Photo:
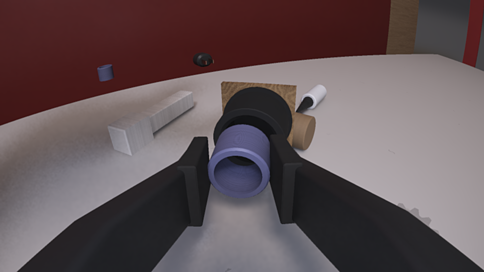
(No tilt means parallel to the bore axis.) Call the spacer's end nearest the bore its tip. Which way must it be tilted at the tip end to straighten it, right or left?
right
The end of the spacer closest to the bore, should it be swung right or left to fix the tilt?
It should be swung right.
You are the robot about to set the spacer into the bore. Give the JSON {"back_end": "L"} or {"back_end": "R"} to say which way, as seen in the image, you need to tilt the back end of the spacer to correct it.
{"back_end": "L"}
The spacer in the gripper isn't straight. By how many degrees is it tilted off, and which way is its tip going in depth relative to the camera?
3°, tip away from the camera
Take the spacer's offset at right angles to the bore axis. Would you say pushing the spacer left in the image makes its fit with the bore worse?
Yes
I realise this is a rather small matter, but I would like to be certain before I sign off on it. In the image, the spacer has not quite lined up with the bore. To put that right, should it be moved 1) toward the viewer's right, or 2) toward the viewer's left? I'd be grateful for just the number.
1
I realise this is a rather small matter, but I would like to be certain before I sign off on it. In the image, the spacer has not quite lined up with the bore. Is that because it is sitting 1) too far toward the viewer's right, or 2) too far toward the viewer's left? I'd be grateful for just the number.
2
